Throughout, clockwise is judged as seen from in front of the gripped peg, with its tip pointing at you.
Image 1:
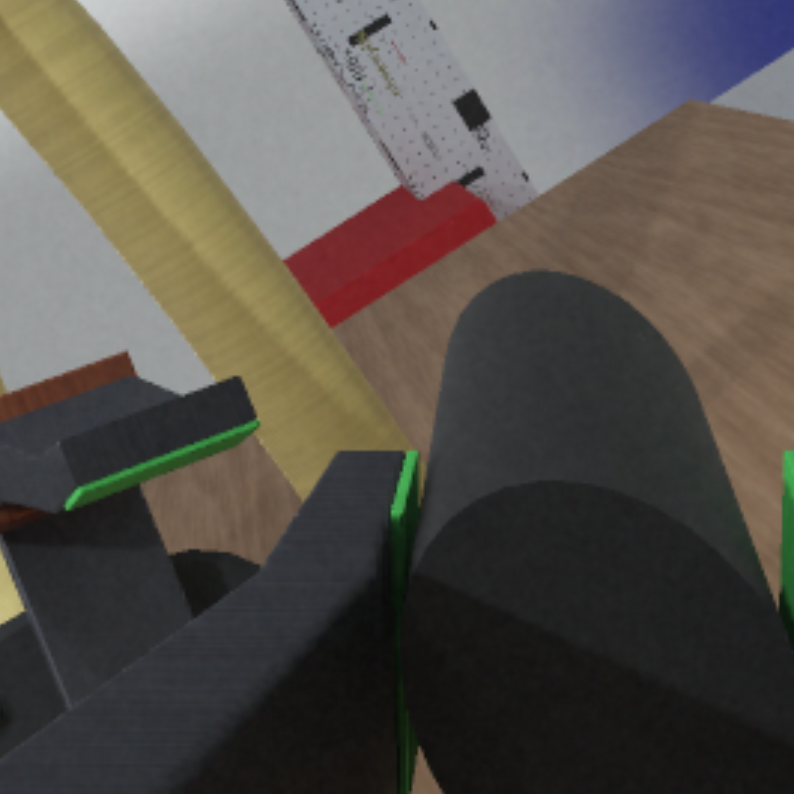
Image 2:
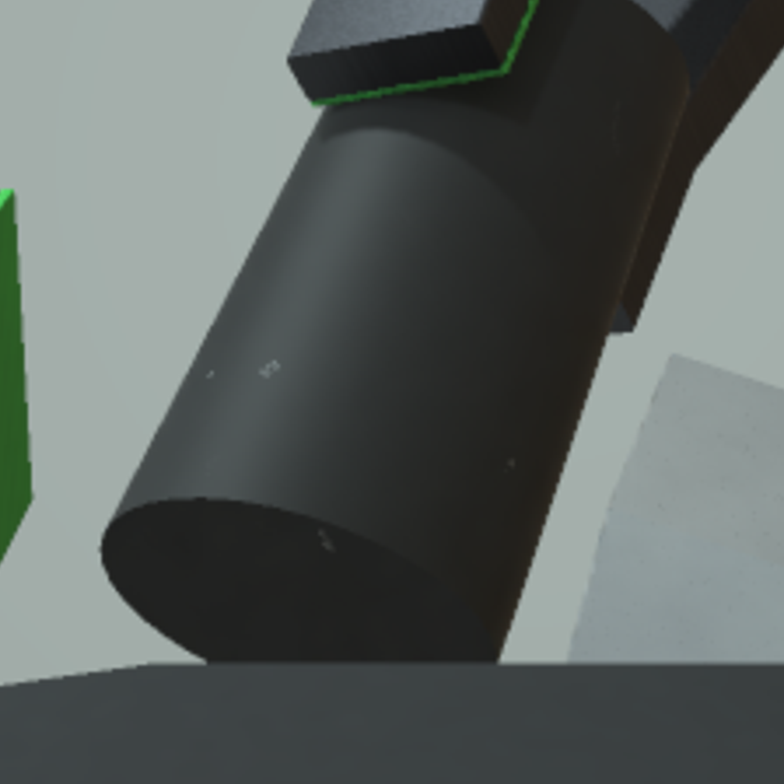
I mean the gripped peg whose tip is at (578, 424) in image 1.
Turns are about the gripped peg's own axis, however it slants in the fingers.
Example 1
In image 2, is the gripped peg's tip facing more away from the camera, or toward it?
Toward
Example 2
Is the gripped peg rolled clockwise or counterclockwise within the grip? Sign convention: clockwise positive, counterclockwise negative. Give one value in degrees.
30.9
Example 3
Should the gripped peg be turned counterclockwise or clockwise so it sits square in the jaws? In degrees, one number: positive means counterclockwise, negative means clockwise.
30.9
